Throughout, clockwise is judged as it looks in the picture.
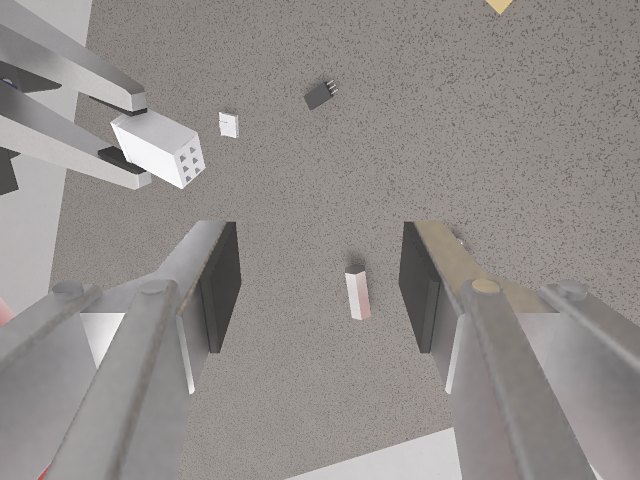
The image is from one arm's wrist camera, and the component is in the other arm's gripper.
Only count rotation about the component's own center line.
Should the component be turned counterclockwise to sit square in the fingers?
No
